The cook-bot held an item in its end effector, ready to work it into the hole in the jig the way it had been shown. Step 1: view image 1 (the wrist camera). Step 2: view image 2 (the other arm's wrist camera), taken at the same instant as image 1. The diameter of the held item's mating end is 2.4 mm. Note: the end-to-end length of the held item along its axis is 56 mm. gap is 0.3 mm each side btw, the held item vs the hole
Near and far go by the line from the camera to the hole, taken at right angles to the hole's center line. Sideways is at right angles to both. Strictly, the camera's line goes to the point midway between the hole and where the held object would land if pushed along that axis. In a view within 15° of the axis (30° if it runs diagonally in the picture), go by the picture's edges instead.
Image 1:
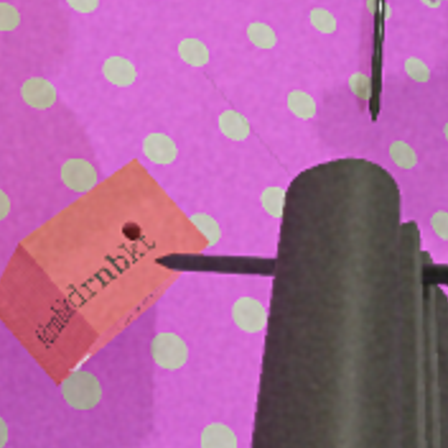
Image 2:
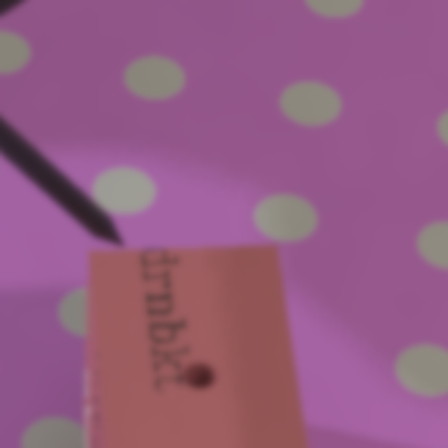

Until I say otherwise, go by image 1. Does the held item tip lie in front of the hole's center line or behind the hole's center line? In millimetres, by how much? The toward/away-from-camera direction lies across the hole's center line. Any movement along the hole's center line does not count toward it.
In front, 8 mm
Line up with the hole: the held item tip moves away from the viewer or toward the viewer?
Away
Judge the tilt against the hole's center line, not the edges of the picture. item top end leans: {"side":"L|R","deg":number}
{"side":"R","deg":34}
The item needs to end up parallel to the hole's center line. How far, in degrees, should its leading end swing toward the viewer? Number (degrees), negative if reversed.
1
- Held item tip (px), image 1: (154, 260)
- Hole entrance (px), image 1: (131, 231)
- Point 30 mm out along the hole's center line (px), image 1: (206, 131)
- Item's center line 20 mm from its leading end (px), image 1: (267, 266)
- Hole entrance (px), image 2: (199, 375)
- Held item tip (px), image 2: (123, 245)
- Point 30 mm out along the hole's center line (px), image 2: (220, 130)
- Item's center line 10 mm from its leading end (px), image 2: (60, 189)
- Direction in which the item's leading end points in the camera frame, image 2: [0.51, 0.34, 0.79]
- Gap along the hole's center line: 10 mm
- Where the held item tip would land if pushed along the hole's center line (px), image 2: (119, 323)
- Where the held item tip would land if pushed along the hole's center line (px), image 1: (131, 288)
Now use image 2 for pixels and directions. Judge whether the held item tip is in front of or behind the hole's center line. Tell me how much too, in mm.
Behind, 6 mm
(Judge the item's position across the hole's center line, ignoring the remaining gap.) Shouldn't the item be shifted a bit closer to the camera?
Yes
